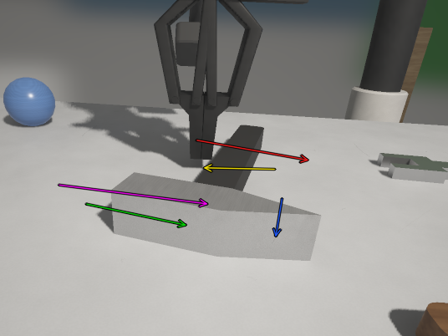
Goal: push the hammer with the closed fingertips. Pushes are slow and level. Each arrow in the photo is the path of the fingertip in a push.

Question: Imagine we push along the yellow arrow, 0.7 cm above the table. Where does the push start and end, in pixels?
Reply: From [274, 169] to [204, 167]

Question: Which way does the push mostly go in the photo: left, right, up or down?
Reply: left

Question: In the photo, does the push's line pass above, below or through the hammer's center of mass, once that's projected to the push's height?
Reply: Above it

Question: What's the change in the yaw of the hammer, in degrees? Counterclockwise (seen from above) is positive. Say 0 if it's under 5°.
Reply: 28
